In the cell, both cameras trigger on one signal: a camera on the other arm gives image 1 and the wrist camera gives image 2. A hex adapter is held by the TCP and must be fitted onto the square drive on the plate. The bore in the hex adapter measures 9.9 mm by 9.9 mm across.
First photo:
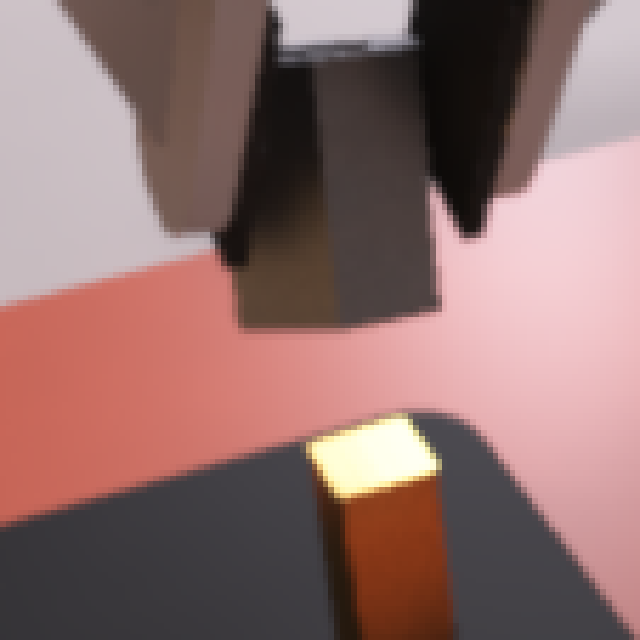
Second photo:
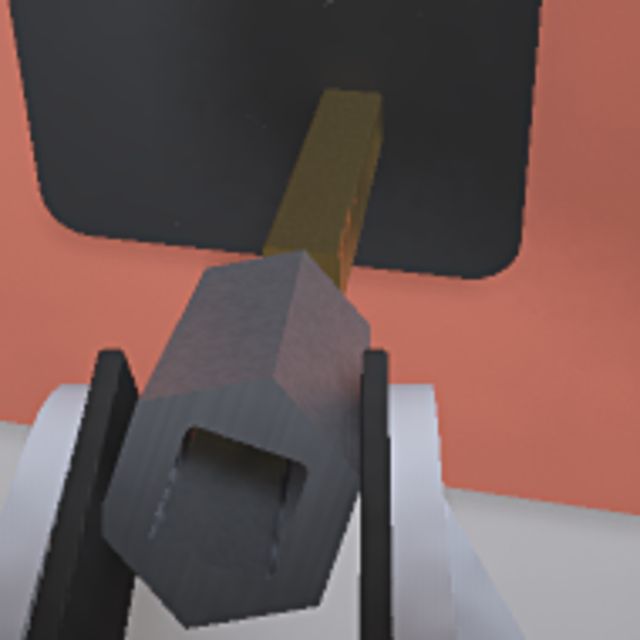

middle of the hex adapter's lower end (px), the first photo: [340, 311]
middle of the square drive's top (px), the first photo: [371, 456]
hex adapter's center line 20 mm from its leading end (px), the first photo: [318, 92]
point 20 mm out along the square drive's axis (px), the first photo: [347, 266]
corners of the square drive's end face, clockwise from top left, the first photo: [306, 445], [402, 417], [438, 468], [339, 497]
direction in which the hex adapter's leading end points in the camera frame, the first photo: [0.10, 0.99, 0.09]
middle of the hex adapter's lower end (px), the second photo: [272, 342]
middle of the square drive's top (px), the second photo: [301, 282]
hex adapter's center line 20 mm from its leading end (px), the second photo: [237, 470]
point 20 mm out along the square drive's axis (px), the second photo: [256, 430]
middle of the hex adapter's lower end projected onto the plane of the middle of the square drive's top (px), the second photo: [300, 253]
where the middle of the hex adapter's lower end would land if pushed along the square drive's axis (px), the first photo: [355, 433]
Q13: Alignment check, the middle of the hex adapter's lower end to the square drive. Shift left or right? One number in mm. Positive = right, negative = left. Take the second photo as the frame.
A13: 1.1
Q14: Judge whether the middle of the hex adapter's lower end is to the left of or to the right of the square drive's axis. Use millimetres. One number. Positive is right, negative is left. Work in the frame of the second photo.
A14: -1.1
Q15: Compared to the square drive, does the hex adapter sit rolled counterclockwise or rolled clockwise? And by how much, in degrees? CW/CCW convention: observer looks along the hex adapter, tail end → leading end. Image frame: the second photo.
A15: clockwise, 17 deg
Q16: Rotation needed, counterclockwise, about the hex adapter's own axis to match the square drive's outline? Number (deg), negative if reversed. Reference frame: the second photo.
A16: 17
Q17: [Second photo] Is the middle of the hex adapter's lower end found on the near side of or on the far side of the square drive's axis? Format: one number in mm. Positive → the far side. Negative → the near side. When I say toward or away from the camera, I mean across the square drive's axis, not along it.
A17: -4.2
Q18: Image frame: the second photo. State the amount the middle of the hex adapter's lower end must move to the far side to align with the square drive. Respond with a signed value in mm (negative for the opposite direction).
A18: 4.2
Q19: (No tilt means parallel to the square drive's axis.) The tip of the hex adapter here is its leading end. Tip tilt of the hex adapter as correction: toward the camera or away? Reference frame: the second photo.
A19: As correction, the tip should be tilted 20° toward the camera.
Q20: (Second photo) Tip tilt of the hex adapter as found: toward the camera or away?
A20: As found, the tip is tilted 20° away from the camera.
